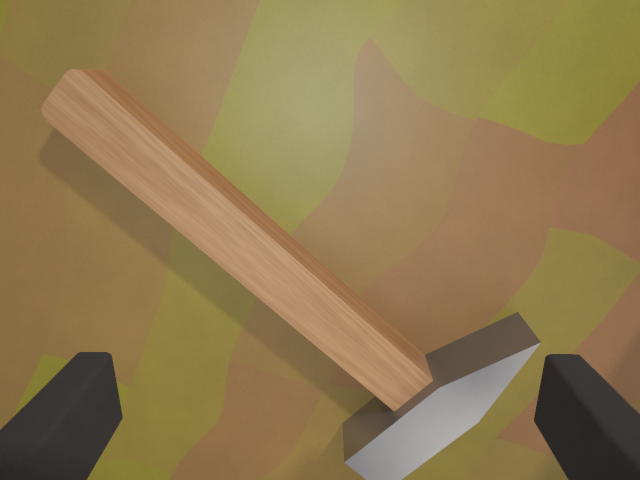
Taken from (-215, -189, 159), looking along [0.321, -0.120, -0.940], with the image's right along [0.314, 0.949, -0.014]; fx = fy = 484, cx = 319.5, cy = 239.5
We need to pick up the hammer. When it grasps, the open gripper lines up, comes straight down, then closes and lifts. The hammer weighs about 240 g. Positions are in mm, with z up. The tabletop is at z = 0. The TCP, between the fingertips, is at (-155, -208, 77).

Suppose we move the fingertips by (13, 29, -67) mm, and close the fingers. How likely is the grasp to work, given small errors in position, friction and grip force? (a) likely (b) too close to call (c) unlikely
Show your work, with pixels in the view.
Open fingertips: (294, 272) and (551, 272)
Their height above the table: 10 mm
Way in: a finger hits the hammer at (273, 300).
Answer: c

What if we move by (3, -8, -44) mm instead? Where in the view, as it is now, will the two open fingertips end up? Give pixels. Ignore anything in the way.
(158, 310) and (451, 311)

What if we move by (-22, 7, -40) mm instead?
(165, 220) and (490, 220)

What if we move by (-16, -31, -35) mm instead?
(42, 288) and (360, 289)
